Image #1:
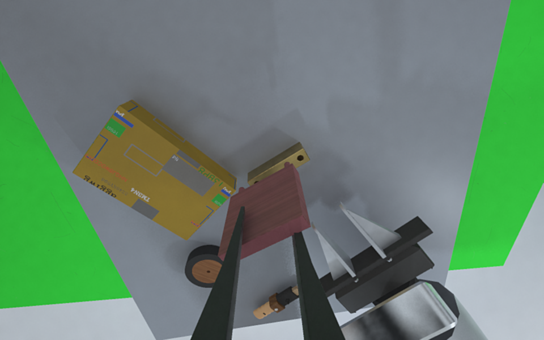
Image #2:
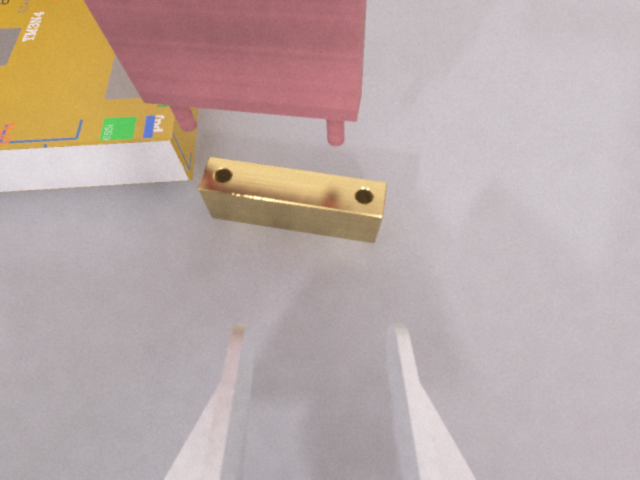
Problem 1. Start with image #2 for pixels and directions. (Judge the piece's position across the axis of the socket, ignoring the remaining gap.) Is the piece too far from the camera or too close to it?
Too far from the camera, by 11.0 mm.
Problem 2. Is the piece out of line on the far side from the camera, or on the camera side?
On the far side from the camera, 11.0 mm.
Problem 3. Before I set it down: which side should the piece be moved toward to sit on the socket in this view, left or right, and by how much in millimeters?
Right, 7.3 millimeters
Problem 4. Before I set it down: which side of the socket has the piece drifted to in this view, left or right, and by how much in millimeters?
Left, 7.3 millimeters
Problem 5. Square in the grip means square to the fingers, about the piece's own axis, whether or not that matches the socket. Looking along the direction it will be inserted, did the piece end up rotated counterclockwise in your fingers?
Yes
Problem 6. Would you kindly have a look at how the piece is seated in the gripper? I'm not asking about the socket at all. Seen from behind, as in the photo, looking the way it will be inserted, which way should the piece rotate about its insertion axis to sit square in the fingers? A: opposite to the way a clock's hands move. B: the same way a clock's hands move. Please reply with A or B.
B
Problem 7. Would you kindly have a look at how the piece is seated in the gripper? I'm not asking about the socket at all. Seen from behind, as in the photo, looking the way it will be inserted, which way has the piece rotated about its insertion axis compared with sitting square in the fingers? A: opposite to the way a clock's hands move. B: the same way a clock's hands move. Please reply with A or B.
A
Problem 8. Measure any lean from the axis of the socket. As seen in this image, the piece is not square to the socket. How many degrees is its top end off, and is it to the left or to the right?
3.6 degrees, to the left
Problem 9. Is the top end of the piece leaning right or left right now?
Left
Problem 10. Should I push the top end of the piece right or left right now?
Right
